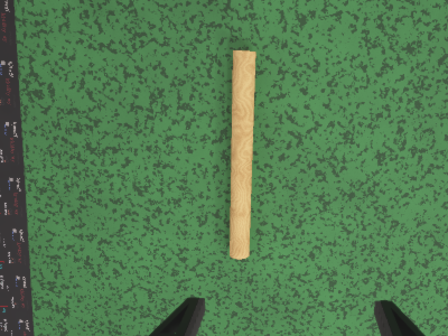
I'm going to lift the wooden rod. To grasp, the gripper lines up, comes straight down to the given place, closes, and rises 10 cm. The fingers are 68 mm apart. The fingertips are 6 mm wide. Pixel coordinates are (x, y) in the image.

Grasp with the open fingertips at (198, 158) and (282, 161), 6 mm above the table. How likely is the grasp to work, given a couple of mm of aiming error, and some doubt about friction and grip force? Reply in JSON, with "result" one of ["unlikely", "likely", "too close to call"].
{"result": "likely"}
